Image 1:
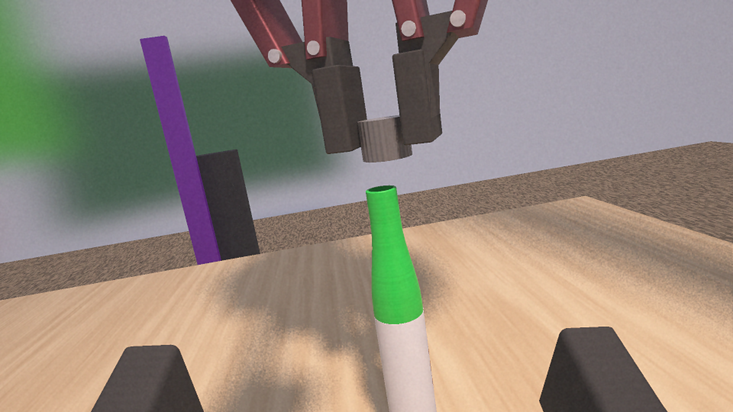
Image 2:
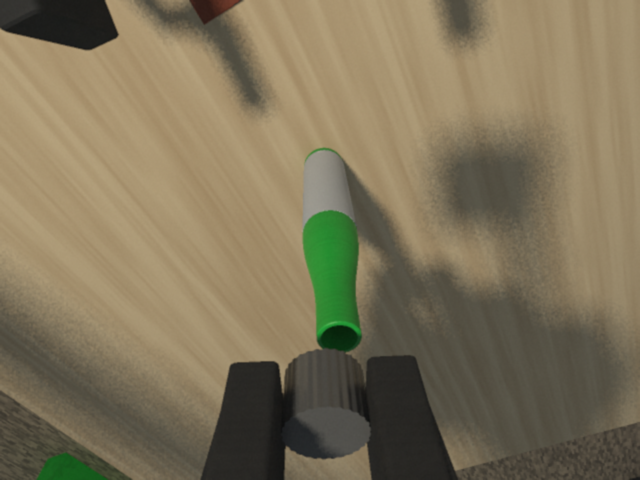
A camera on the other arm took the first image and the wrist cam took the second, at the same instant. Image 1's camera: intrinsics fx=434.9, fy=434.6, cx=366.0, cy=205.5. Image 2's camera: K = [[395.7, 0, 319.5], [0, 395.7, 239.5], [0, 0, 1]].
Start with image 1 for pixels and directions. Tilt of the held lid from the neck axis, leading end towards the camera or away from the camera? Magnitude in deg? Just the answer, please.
0°
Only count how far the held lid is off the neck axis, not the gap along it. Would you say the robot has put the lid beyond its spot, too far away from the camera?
No
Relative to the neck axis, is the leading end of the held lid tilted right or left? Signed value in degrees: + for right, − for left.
0
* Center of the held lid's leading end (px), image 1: [387, 157]
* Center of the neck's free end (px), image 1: [380, 188]
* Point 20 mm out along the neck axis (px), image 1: [373, 136]
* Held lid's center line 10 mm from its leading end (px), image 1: [383, 130]
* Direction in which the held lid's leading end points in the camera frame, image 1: [0.15, 0.96, 0.23]
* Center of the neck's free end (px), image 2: [339, 338]
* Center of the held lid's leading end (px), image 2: [323, 375]
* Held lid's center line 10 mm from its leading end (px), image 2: [325, 414]
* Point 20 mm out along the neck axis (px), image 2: [345, 407]
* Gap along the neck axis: 11.6 mm
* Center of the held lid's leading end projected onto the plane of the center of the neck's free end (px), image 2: [322, 339]
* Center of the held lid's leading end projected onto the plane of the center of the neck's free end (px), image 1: [391, 187]
